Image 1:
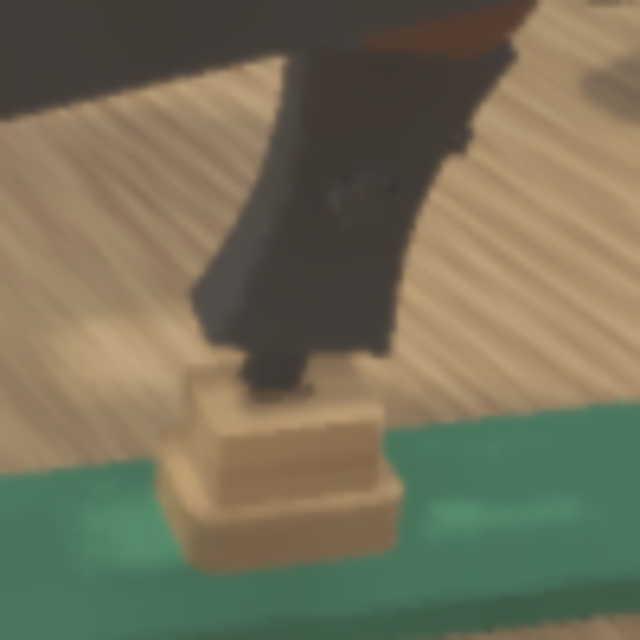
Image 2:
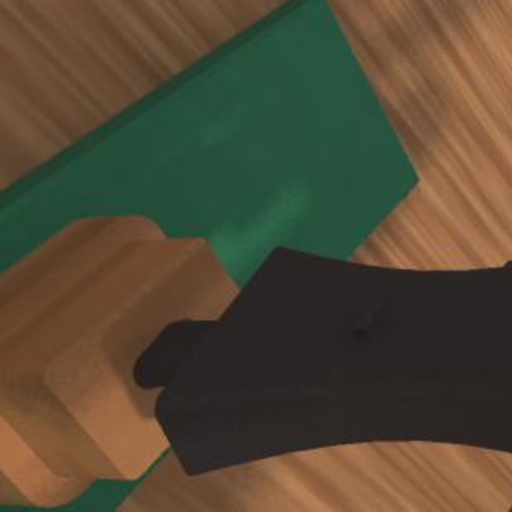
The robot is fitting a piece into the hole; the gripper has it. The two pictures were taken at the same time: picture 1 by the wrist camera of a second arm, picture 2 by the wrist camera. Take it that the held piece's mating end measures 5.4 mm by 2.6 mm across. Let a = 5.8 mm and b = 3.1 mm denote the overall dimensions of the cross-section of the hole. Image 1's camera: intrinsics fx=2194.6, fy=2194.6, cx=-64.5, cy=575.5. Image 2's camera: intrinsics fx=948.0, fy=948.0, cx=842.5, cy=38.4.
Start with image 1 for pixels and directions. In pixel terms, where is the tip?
(268, 379)
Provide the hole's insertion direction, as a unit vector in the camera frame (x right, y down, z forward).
[0.03, 0.81, 0.58]
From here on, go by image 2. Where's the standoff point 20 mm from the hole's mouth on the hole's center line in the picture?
(388, 352)
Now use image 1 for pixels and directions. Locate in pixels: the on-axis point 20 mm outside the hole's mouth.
(297, 165)
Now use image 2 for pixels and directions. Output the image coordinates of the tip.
(159, 353)
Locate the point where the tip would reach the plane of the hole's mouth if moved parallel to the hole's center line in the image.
(151, 353)
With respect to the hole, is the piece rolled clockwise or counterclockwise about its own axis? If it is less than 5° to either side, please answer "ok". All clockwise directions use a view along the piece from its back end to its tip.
ok
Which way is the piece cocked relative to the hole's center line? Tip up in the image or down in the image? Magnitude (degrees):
0°
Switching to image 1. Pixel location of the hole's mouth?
(281, 391)
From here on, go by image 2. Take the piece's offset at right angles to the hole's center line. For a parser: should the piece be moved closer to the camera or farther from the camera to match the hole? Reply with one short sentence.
It should be moved farther from the camera.
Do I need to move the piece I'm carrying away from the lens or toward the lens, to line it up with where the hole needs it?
I need to move it away from the lens.
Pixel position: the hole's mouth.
(168, 353)
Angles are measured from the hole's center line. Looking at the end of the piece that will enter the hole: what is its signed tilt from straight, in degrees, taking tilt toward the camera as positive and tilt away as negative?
15°
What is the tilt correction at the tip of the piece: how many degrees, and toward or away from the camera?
15° away from the camera
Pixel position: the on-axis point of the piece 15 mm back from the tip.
(360, 351)
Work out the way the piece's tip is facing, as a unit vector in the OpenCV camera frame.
[-1.00, 0.02, 0.02]
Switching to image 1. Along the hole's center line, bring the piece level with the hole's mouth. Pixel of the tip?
(268, 387)
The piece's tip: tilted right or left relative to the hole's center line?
left
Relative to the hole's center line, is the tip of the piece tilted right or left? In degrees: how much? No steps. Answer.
left, 14°
